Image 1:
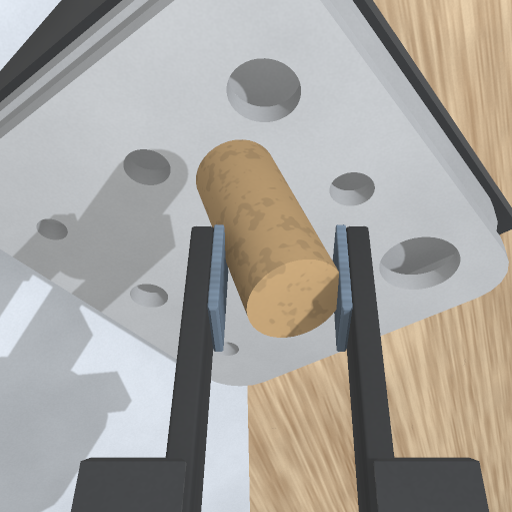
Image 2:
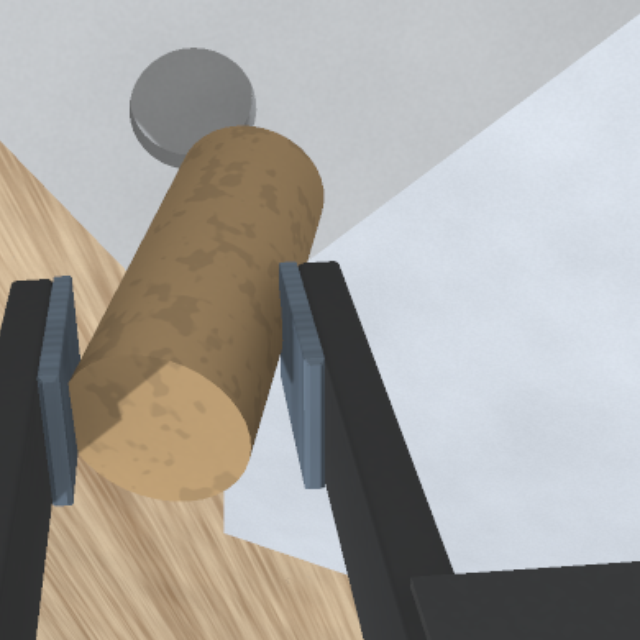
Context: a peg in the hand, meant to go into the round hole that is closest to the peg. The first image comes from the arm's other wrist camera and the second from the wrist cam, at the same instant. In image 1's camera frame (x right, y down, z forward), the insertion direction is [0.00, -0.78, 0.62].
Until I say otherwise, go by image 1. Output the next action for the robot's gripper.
Tilt the peg's back end 17° left and 11° farther from the camera, pivoting on its tip. Shift the peg 5.4 mm right. Then guide it straight in.
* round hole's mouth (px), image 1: x=263, y=91
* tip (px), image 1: x=235, y=176
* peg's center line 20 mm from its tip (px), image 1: x=262, y=231
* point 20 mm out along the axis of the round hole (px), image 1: x=262, y=146
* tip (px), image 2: x=250, y=191
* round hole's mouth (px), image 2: x=193, y=110
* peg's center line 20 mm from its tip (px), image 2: x=209, y=294
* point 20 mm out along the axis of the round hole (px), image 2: x=199, y=159
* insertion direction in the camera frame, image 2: [-0.05, -0.42, 0.91]
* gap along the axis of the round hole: 30.2 mm
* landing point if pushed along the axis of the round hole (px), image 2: x=231, y=110
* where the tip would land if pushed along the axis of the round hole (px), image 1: x=241, y=90

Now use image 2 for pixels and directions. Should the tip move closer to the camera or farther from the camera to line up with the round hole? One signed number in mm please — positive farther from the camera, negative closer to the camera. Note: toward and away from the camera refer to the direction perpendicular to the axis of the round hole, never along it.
-1.1

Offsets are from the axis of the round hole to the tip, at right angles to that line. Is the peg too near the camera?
No

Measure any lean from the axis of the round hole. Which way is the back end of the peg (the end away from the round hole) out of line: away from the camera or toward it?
Away from the camera
